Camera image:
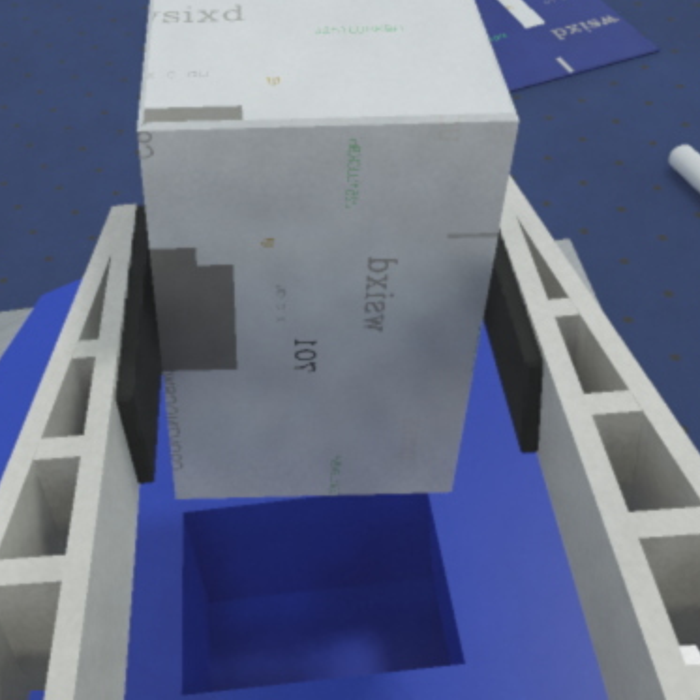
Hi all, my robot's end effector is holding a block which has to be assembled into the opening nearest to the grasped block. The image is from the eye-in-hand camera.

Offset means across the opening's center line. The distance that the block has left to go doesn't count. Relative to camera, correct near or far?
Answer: Near

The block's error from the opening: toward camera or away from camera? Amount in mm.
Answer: Away from camera, 13 mm.

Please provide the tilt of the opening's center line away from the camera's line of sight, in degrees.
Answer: 29°

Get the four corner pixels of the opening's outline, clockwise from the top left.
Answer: [182, 512], [426, 483], [465, 664], [181, 695]

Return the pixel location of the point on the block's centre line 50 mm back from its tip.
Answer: [312, 227]

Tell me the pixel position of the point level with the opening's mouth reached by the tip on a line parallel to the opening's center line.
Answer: [323, 517]

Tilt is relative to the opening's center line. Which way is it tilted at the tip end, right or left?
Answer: left

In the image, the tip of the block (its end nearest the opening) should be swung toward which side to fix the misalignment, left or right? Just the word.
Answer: right

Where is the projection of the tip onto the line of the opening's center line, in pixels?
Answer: [293, 479]

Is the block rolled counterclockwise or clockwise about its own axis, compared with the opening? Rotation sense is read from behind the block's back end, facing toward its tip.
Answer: Clockwise

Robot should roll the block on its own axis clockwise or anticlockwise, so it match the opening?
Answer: anticlockwise

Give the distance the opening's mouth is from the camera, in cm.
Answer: 22.3 cm

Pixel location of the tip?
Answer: [306, 415]

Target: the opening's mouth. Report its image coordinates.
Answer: [312, 581]

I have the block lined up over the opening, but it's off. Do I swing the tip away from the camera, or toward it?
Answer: Toward the camera.

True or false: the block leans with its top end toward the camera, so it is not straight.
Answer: True

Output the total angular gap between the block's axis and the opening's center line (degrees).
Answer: 8°
